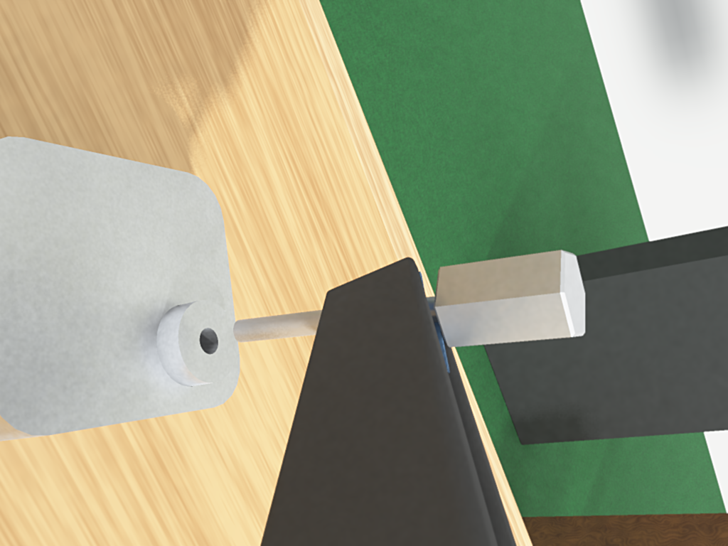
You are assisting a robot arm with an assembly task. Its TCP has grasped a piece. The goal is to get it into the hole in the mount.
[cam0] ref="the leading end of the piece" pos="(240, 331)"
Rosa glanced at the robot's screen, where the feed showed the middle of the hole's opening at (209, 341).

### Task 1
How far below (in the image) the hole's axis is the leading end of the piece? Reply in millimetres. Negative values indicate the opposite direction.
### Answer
-0.8
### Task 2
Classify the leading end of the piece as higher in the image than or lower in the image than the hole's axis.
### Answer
higher
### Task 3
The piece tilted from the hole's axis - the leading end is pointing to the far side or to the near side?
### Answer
near side
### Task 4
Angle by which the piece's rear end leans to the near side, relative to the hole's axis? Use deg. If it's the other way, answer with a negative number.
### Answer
-2
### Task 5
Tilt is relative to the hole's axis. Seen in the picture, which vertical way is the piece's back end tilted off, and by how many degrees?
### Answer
Down, 4°
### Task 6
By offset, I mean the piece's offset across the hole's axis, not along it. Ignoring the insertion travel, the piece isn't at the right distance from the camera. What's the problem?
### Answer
It's too close to the camera.
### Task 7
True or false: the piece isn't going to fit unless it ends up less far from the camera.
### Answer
False
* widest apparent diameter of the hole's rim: 27 px
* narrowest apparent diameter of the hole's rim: 18 px
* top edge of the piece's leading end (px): (239, 319)
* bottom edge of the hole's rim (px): (211, 354)
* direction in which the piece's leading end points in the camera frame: [-0.87, 0.13, 0.47]
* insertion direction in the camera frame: [-0.84, 0.18, 0.50]
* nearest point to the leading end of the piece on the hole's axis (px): (243, 334)
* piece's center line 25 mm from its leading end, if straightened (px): (343, 311)
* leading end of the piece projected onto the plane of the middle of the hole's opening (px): (205, 337)
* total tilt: 4°
